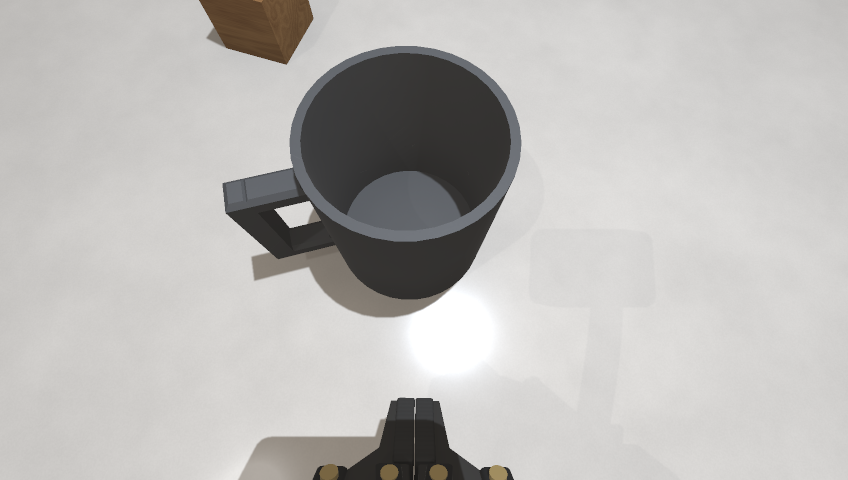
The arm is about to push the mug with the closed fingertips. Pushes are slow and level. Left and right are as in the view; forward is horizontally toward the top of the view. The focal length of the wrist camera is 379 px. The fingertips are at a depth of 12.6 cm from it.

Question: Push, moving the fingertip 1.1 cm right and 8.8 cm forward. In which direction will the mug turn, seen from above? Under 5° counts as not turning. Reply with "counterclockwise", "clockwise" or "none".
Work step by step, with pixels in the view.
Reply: The push goes from [414, 418] to [443, 183].
In the view, it goes mostly up.
The center of mass is at [395, 203]. Projected to the push's height, it's at [393, 184].
The push's line passes right of the center of mass.
Pushing up, right of the center of mass, turns it counterclockwise.
Answer: counterclockwise

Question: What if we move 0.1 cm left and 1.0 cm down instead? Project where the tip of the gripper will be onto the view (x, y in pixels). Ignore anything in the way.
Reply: [412, 415]

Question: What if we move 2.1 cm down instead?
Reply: [414, 413]

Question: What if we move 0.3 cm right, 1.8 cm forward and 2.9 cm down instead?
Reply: [422, 363]

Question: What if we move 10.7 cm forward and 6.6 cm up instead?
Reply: [417, 0]

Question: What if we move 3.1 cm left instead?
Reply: [321, 418]
